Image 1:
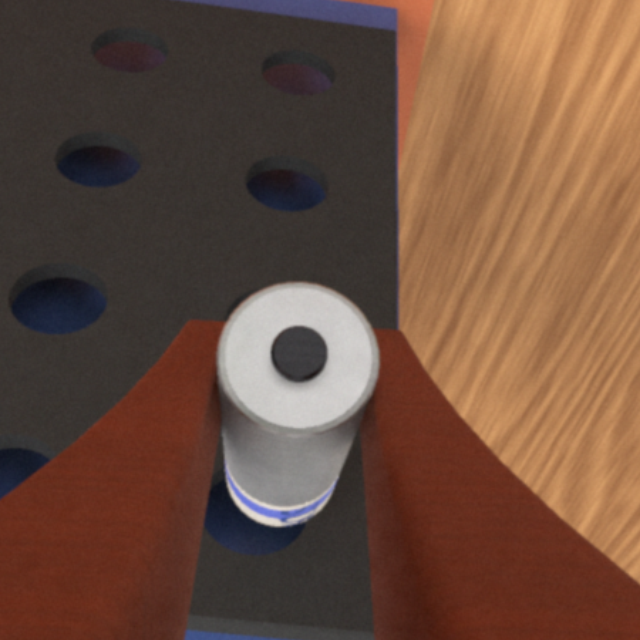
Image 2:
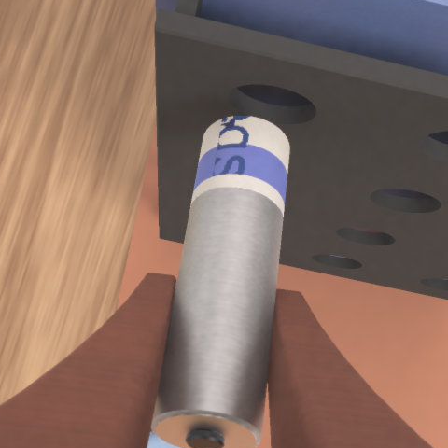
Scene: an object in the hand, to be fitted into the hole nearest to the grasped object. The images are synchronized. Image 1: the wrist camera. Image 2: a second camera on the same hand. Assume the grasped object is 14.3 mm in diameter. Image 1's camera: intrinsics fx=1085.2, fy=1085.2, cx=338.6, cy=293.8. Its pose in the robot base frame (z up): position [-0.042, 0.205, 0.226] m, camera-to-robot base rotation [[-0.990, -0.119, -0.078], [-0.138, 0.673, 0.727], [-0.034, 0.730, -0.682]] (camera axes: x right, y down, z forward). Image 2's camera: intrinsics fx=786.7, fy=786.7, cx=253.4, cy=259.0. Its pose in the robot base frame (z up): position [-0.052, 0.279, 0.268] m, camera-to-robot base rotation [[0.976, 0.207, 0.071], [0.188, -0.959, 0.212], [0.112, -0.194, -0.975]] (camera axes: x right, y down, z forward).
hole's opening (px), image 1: (254, 505)
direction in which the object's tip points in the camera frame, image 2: [0.10, -0.82, 0.56]
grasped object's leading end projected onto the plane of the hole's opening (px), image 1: (275, 501)
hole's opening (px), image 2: (272, 105)
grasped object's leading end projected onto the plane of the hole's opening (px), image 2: (254, 104)
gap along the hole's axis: 7 mm
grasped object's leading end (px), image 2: (246, 145)
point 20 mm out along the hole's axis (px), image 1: (267, 418)
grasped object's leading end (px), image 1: (281, 471)
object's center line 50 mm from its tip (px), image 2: (205, 435)
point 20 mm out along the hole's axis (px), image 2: (249, 221)
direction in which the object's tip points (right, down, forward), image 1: [-0.08, 0.35, 0.93]
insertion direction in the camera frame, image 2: [0.19, -0.96, 0.21]

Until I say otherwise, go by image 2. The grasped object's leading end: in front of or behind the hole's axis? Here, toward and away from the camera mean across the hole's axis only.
behind

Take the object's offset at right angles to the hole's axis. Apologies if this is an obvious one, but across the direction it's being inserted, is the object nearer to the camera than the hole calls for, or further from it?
further
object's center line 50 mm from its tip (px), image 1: (298, 356)

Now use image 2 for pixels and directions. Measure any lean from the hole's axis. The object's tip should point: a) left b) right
b

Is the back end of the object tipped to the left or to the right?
right

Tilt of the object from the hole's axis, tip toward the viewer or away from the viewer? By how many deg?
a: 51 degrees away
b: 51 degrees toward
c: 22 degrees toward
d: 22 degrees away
d

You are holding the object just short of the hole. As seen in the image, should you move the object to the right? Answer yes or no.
Yes

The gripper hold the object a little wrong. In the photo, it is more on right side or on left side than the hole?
Left side

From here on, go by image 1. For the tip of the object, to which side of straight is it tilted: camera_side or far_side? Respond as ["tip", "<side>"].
["tip", "far_side"]

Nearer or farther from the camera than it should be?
farther

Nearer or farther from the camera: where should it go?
nearer
